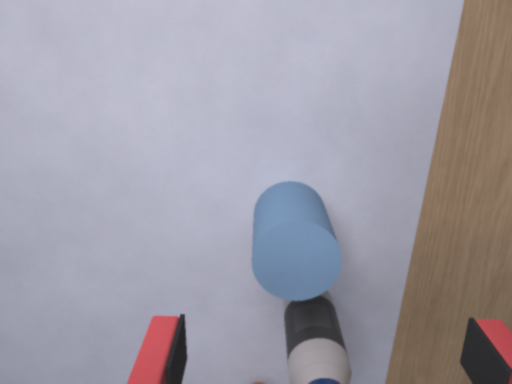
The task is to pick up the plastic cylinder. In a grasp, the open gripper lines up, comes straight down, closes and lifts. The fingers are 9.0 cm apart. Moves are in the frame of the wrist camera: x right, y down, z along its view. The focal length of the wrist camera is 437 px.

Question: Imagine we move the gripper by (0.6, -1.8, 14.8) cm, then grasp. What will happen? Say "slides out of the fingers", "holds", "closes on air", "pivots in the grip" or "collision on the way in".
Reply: holds
